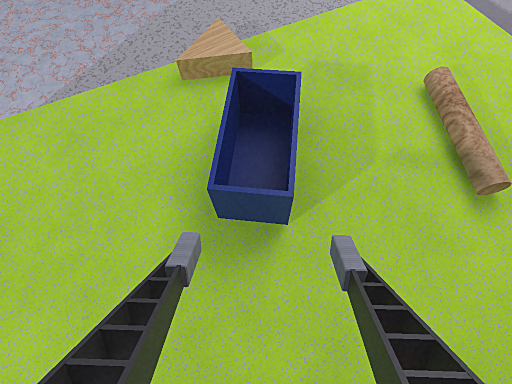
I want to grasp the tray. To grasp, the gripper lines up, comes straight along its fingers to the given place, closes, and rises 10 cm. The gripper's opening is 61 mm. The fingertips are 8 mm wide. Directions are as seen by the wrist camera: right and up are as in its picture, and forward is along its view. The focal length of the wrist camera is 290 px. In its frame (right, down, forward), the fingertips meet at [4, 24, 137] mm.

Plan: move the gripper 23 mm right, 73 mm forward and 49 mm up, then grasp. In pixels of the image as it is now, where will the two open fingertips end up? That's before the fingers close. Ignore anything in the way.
[251, 157] and [335, 158]

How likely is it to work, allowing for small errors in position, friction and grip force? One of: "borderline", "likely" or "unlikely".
likely
